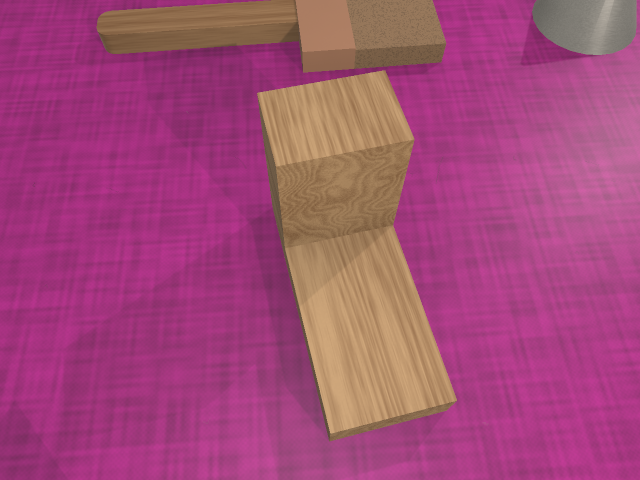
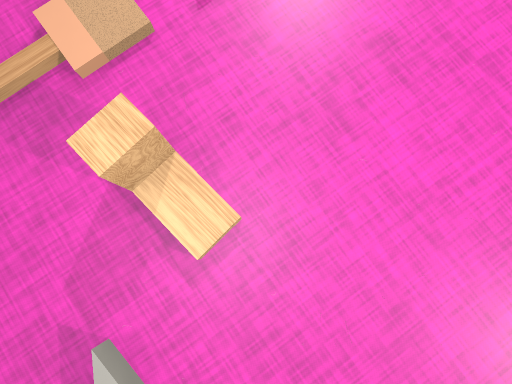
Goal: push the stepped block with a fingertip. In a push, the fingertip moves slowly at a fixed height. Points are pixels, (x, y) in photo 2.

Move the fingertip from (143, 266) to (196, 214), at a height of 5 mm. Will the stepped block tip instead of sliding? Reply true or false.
false
